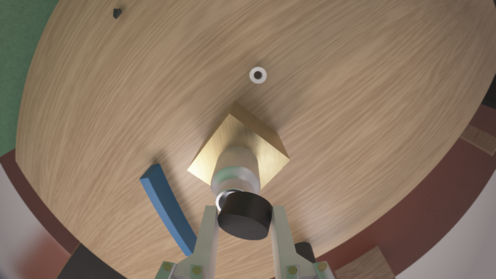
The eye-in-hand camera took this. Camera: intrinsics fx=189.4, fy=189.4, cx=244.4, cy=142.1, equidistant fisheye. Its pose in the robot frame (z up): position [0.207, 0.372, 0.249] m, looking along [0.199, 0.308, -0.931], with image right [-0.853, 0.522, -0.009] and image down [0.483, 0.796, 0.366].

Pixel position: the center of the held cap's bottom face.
(248, 206)
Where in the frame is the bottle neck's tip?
(233, 203)
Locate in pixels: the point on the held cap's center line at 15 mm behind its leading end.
(242, 225)
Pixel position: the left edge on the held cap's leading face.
(225, 200)
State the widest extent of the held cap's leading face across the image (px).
49 px
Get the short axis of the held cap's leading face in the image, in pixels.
26 px
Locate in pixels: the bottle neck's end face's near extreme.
(234, 189)
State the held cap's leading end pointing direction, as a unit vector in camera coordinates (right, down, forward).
[0.26, -0.59, 0.76]
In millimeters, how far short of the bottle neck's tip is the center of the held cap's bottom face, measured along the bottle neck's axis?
9.9 mm
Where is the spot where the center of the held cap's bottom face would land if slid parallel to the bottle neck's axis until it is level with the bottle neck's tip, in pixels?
(248, 197)
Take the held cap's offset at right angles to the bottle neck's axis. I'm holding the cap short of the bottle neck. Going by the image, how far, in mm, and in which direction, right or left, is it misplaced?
10.7 mm, right
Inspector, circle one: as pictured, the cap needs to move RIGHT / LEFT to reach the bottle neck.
Left
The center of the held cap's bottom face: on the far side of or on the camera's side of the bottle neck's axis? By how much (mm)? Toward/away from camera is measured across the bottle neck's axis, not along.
Camera's side, 6.6 mm
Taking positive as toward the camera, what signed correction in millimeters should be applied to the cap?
-6.6 mm
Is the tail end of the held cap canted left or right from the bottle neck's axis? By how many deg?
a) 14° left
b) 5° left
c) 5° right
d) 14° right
a
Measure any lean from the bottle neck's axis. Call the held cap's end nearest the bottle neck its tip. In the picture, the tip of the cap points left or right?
right
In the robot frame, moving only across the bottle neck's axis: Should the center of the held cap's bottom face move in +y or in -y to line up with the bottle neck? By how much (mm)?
-y, 0.5 mm
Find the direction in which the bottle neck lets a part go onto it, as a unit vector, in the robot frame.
[0.00, 0.00, -1.00]
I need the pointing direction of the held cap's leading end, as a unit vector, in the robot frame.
[-0.36, -0.10, -0.93]
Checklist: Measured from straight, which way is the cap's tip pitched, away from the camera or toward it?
The tip is pitched 17° toward the camera.
